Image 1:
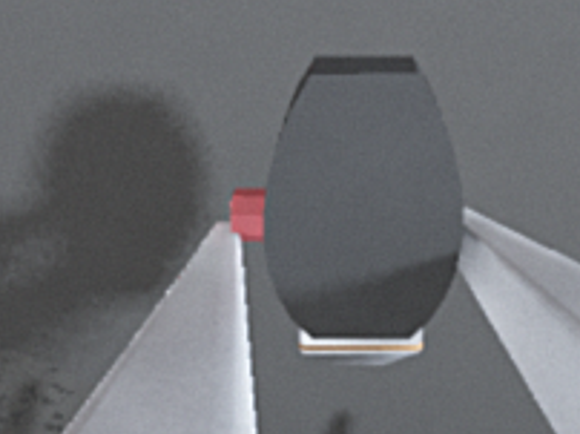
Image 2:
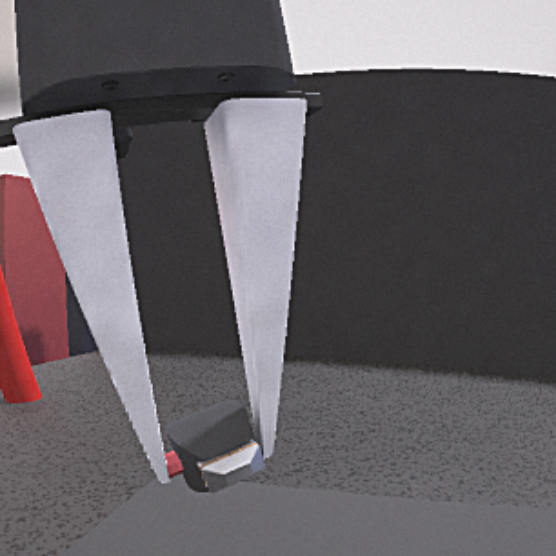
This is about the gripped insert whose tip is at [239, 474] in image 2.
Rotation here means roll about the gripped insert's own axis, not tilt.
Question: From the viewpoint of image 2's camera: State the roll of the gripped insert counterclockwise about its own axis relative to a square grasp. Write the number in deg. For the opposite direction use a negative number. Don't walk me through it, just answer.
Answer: 10
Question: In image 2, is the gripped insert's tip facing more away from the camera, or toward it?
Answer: Toward
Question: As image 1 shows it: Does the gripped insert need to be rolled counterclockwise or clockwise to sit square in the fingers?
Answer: Counterclockwise
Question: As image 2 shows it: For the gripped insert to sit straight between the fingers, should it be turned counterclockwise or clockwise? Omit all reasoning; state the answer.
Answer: Clockwise
